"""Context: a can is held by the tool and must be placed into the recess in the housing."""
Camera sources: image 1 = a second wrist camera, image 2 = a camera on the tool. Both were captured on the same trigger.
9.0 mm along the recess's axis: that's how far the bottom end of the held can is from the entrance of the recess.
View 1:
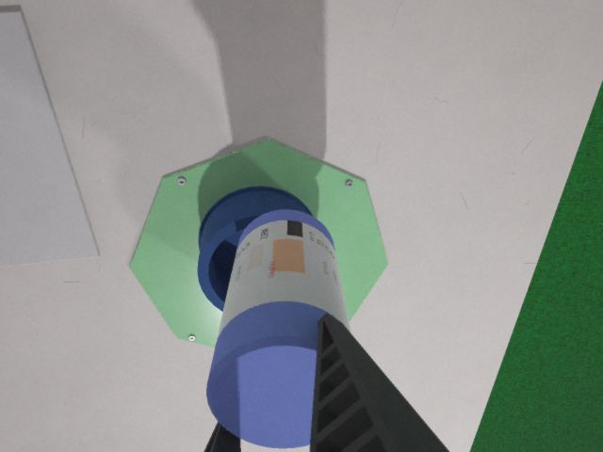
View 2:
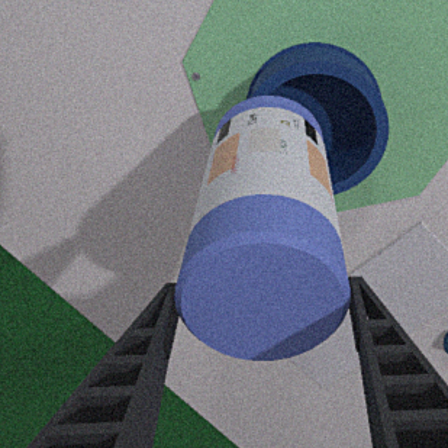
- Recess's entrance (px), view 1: (262, 271)
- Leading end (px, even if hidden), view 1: (286, 251)
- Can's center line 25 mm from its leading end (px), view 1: (285, 279)
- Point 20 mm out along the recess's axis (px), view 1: (263, 294)
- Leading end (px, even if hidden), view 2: (268, 143)
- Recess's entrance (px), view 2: (315, 133)
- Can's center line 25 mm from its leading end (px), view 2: (267, 173)
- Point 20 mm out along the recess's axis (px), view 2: (317, 150)
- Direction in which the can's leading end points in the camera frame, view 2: [-0.03, -0.45, 0.89]
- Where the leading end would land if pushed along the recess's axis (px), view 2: (270, 136)
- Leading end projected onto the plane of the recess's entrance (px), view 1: (284, 242)
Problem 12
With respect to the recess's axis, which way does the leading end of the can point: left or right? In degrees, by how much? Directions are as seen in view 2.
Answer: Left, 3 deg
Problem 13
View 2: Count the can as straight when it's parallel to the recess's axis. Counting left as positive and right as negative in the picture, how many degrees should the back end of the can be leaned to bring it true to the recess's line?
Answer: 3°
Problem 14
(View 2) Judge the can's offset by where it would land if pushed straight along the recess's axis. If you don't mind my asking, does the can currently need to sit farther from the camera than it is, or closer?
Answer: closer
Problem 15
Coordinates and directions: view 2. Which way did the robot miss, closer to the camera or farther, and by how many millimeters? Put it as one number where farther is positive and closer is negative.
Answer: +3 mm
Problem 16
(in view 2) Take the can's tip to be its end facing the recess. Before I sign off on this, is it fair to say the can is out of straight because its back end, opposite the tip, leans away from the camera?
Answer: Yes
